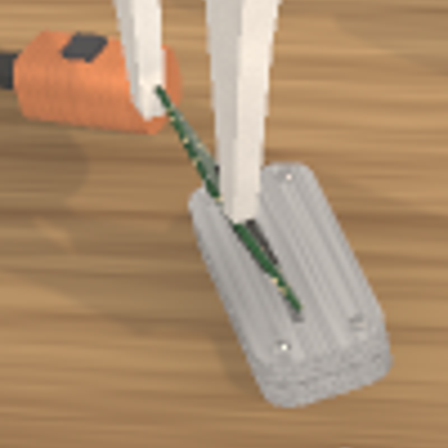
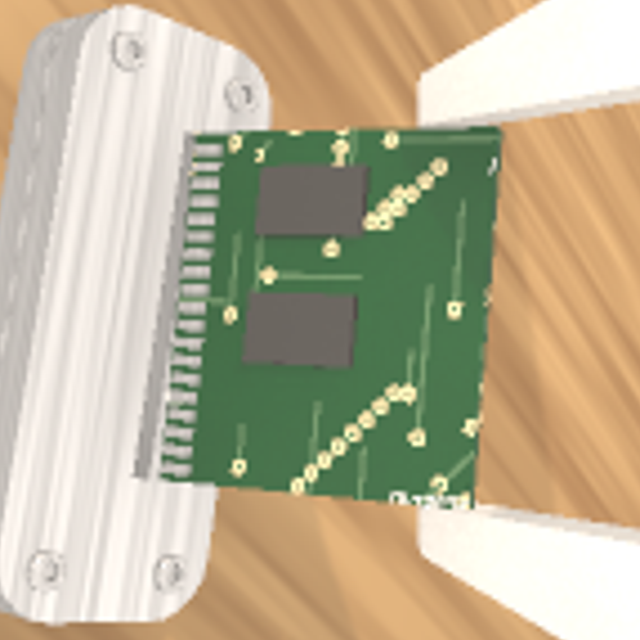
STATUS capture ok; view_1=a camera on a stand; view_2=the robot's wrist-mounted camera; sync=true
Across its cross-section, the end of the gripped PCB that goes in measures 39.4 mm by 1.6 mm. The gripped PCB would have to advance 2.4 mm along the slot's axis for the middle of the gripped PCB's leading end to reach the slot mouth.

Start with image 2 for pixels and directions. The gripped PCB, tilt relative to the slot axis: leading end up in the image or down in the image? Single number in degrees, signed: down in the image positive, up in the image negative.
-1
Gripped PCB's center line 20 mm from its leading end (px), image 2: (336, 310)
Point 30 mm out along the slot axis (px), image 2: (351, 304)
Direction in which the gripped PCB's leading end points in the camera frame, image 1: [0.32, 0.63, 0.71]
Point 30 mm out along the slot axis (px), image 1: (246, 150)
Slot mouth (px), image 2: (167, 303)
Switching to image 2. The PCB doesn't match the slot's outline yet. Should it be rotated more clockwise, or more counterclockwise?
It should be rotated more clockwise.
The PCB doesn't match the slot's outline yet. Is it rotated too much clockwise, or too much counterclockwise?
It's rotated too much counterclockwise.
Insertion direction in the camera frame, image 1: [0.06, 0.77, 0.63]
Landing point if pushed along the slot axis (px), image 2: (167, 304)
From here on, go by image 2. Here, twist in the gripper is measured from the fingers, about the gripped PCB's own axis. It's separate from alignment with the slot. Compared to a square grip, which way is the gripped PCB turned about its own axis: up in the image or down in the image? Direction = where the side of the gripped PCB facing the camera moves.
Up
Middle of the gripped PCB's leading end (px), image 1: (271, 258)
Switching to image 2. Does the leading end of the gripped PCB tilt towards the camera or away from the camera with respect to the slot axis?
Towards
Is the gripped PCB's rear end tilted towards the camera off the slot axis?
No
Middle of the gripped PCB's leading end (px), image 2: (180, 304)
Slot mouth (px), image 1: (274, 267)
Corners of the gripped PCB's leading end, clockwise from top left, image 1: (240, 209), (247, 205), (304, 309), (297, 313)
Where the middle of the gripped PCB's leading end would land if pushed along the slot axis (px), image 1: (274, 267)
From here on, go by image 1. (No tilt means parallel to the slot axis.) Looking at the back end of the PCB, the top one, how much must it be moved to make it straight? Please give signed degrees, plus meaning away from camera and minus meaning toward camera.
+4°
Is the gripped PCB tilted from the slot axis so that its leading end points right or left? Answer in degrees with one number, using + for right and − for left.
18
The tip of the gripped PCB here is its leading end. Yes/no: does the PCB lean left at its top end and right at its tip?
yes
